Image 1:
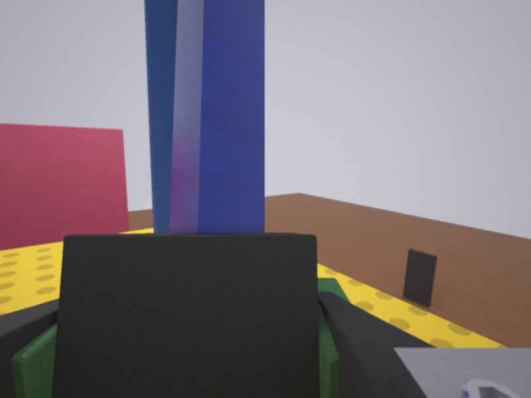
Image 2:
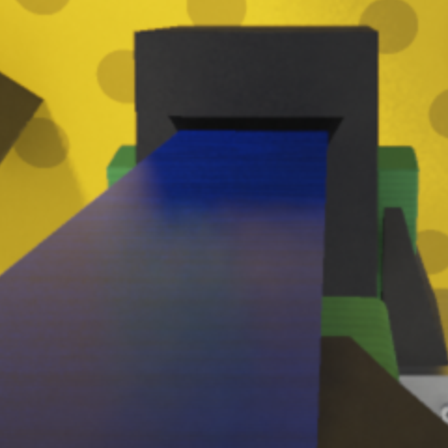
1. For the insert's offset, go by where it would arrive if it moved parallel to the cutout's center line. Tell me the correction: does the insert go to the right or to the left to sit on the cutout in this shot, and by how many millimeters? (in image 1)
To the right, 0.8 millimeters
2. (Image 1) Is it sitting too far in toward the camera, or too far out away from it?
Too far in toward the camera
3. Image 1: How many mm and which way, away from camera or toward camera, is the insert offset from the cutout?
1.2 mm toward the camera.
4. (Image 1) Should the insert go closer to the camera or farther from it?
Farther
